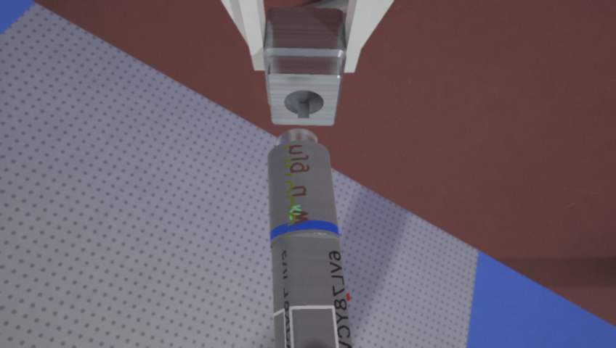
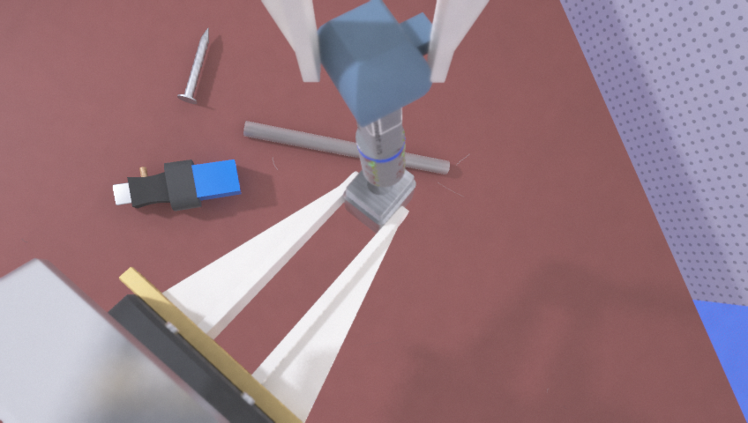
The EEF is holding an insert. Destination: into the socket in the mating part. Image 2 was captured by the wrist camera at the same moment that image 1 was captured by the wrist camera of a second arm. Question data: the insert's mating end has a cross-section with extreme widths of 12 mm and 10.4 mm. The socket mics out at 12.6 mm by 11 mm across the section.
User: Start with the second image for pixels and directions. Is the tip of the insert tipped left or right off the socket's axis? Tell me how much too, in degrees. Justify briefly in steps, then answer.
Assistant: Tip at [384, 173]
50 mm back along its center line: [375, 97]
If it were straight, that would be at [391, 102]
The difference has a component of 15.8 px left
At about 3.68 px/mm, that's 15.8 / 3.68 = 4.3 mm
Its tail end leans asin(4.3 / 50) = 5° that way, so its tip points right
=> 5 degrees right
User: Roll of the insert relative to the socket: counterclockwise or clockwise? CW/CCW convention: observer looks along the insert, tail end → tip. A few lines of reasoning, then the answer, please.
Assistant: Across its tip, its midline runs from [371, 180] to [397, 166]
Matched to the socket, that would run from [375, 184] to [393, 162]
So it's rolled about 22° clockwise
=> Clockwise
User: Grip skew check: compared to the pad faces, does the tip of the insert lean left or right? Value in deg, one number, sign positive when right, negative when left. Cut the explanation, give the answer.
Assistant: 5
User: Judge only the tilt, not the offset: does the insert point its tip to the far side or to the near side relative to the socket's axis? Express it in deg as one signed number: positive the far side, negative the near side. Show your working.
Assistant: If it were straight, the insert would be seen about 23° from end-on
It's seen about 25° from end-on
Its tail end leans 25 - 23 = 2° to the far side, so its tip points to the near side
=> -2
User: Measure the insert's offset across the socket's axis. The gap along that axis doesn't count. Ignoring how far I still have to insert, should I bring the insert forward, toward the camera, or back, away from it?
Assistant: I should bring it back.
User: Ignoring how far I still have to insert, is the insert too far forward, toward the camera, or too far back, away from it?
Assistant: It's too far forward.
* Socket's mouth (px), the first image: [303, 103]
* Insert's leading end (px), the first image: [297, 139]
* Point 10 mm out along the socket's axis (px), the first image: [303, 133]
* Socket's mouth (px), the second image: [380, 182]
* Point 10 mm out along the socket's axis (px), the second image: [380, 172]
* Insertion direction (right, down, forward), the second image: [-0.01, 0.31, 0.95]
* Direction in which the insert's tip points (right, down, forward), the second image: [0.07, 0.33, 0.94]
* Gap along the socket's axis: 12.0 mm
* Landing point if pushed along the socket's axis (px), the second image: [383, 184]
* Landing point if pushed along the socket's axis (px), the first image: [297, 102]
